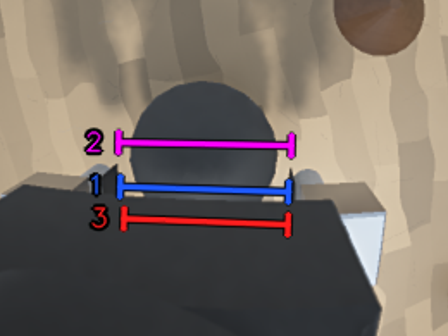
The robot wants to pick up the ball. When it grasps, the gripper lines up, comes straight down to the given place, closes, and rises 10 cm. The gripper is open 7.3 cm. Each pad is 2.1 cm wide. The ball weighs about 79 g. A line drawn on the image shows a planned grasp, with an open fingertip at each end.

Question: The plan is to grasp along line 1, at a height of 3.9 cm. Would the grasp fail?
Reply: No.
